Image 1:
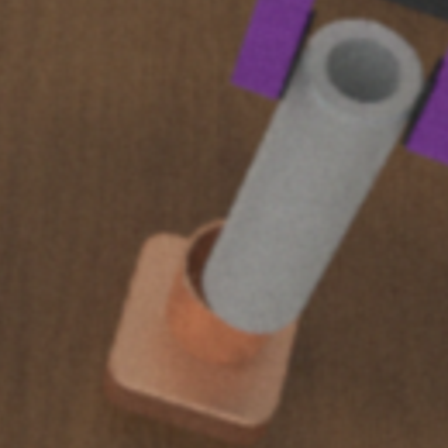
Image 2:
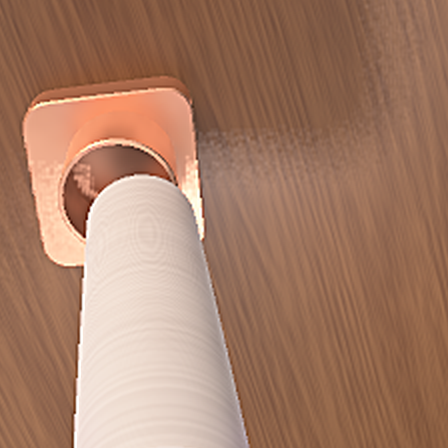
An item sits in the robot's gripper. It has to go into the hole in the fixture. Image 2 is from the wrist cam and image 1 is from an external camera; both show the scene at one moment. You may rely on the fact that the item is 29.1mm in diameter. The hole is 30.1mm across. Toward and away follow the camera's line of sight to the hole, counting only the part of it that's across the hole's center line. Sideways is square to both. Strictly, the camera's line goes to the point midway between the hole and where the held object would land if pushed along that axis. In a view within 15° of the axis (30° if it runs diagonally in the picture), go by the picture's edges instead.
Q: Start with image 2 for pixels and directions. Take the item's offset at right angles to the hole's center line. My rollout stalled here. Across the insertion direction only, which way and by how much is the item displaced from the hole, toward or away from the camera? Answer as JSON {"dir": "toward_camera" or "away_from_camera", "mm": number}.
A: {"dir": "away_from_camera", "mm": 5.8}

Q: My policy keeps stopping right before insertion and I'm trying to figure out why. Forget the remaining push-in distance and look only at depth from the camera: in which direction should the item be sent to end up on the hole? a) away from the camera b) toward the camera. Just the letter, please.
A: b

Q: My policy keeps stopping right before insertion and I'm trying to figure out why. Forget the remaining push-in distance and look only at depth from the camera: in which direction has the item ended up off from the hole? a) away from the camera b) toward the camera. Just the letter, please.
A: a

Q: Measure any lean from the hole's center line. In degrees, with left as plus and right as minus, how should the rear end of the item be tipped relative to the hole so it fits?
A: +2.1°

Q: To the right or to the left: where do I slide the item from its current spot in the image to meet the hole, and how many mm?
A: To the left, 6.7 mm
